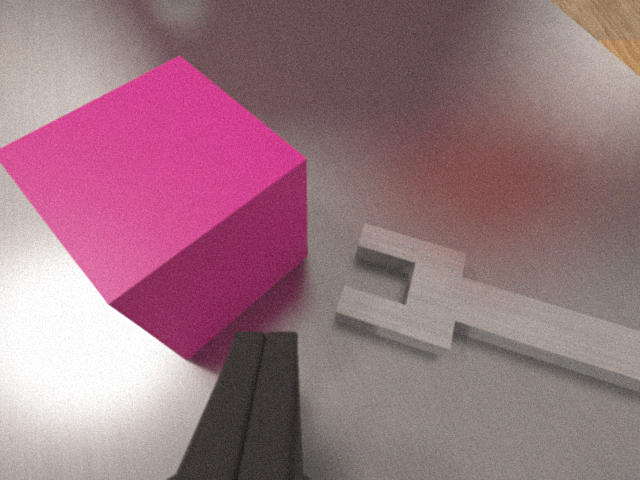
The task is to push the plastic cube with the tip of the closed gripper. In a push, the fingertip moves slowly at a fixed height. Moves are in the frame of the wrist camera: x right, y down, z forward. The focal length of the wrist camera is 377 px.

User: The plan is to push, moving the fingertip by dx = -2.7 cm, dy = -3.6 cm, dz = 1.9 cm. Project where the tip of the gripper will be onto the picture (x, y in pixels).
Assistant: (181, 209)

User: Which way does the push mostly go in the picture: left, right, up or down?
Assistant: up

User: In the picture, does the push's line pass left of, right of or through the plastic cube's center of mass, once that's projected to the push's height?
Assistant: Through it

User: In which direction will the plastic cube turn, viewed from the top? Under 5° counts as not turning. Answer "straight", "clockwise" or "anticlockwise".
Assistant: straight

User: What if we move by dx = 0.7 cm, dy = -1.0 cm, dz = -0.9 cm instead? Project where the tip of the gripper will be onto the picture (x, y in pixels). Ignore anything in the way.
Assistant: (297, 322)

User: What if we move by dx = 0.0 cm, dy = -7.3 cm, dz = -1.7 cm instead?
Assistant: (255, 4)

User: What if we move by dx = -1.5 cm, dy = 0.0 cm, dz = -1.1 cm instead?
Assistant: (186, 376)
